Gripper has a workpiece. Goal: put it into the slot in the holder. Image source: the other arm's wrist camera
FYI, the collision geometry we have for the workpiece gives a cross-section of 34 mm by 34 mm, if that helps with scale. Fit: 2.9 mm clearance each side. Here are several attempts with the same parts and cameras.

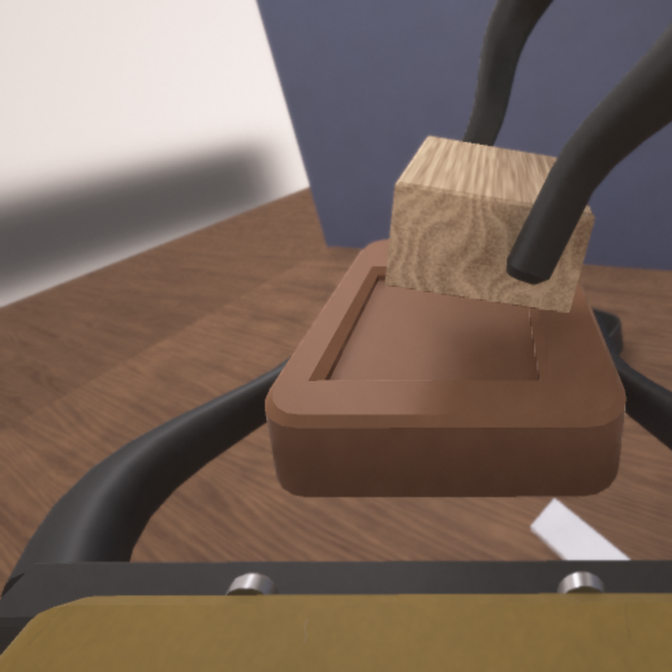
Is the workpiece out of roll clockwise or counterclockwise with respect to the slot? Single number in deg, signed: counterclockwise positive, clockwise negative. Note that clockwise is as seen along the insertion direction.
-1.0
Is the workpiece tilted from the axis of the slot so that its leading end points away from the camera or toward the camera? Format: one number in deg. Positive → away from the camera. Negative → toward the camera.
4.0
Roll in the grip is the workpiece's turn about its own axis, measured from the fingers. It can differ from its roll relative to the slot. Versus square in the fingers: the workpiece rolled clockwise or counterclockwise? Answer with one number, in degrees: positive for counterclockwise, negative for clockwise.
-20.6
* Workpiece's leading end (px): [481, 255]
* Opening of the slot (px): [443, 311]
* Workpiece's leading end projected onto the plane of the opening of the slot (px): [481, 311]
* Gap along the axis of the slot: 14 mm

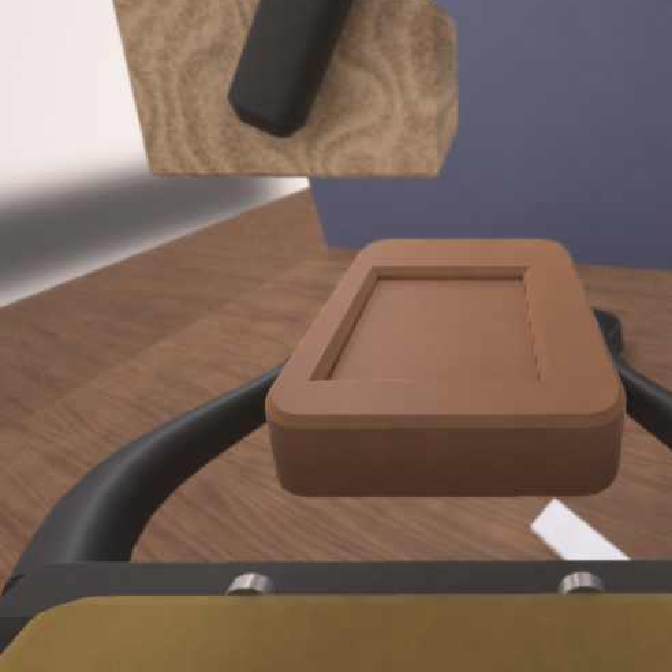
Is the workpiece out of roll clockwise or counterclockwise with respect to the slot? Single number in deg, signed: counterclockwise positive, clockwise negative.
0.0
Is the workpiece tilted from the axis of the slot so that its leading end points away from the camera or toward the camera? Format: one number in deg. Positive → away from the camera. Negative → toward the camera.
0.0
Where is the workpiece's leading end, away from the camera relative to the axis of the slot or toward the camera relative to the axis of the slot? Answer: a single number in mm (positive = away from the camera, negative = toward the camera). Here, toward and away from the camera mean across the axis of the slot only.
-17
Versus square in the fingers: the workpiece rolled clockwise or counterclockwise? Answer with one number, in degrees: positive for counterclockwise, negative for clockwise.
0.0
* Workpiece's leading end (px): [341, 149]
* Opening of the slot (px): [443, 311]
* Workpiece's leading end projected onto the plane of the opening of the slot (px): [362, 372]
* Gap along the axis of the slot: 42 mm

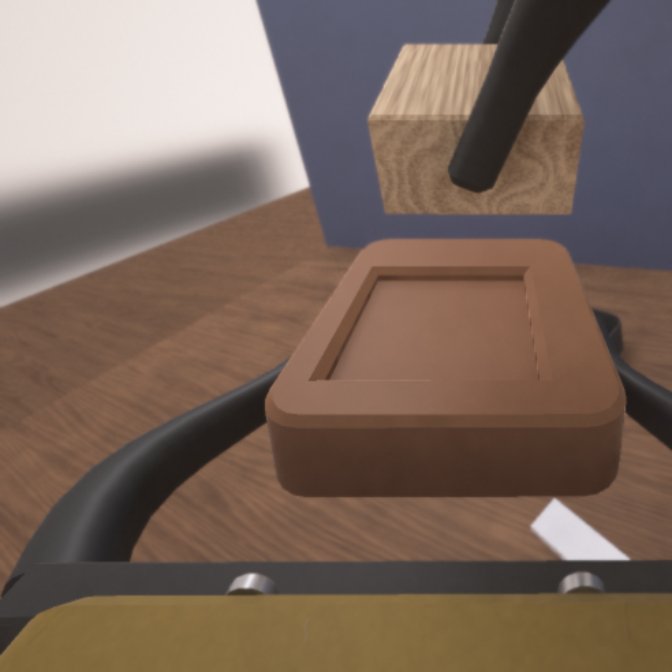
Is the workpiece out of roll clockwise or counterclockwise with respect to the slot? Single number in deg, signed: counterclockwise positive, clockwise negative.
-0.3
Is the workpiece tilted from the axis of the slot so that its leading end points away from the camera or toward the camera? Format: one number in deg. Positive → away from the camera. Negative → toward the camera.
20.2
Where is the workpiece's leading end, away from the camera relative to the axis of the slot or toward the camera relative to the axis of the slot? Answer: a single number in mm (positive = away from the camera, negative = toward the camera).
3
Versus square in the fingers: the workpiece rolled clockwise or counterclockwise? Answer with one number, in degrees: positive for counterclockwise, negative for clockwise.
-0.4
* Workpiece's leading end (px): [480, 164]
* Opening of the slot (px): [443, 311]
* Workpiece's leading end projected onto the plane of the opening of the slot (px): [480, 301]
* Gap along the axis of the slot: 34 mm
